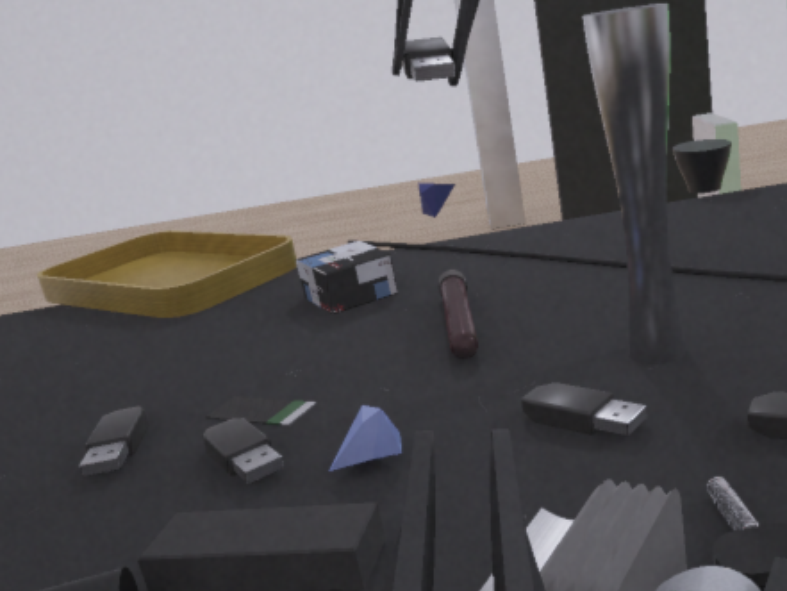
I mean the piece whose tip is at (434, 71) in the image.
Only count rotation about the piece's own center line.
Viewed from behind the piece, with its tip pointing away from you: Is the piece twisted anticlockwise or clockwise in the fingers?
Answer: clockwise

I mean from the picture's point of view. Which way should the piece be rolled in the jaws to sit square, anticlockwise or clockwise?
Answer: clockwise
